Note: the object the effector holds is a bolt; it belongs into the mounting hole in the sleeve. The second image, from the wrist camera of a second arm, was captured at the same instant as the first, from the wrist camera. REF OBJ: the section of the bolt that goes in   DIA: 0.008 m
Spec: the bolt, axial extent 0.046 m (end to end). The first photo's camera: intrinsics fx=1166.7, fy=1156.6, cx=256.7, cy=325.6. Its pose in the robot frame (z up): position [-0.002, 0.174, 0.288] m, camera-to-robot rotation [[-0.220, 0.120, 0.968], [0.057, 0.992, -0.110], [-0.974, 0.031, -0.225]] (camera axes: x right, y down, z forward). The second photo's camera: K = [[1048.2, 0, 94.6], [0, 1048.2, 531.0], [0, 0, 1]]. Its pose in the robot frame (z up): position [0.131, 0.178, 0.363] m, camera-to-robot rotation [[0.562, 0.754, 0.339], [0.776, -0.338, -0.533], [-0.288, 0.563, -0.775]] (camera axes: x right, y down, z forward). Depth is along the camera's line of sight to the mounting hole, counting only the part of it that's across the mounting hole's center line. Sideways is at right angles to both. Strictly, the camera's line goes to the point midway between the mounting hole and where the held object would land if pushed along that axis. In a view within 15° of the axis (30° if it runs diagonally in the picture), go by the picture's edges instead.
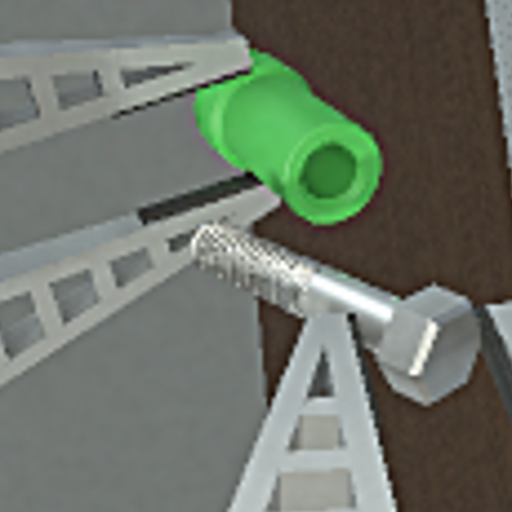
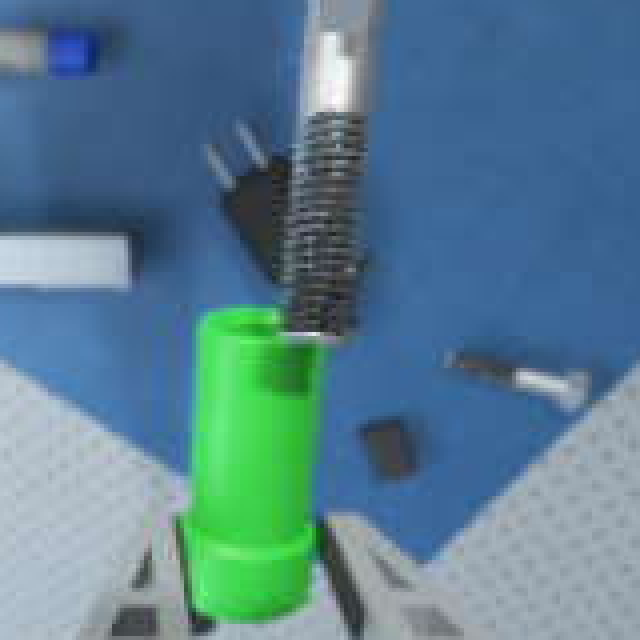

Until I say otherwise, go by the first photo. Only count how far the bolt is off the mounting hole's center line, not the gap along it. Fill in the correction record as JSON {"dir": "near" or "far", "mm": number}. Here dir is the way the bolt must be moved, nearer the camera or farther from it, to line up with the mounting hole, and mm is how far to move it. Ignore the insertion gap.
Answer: {"dir": "far", "mm": 10.2}
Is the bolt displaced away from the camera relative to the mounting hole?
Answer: No
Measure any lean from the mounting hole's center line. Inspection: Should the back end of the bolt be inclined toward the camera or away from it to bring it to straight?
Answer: The back end should be inclined 14.8° toward the camera.
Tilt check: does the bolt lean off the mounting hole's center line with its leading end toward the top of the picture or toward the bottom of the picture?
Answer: down
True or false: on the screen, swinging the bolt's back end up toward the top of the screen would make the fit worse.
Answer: True
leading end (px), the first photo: (209, 244)
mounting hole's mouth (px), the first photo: (334, 174)
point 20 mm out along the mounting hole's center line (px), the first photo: (392, 221)
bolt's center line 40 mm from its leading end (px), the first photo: (412, 337)
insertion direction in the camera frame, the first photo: [-0.36, -0.44, 0.82]
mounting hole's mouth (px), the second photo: (263, 323)
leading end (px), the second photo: (310, 341)
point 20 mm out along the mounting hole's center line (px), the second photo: (276, 164)
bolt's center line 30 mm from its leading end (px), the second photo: (339, 58)
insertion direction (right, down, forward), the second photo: [-0.01, 0.89, 0.45]
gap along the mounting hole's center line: 4.6 mm
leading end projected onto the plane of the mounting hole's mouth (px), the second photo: (306, 381)
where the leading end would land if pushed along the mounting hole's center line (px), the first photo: (199, 232)
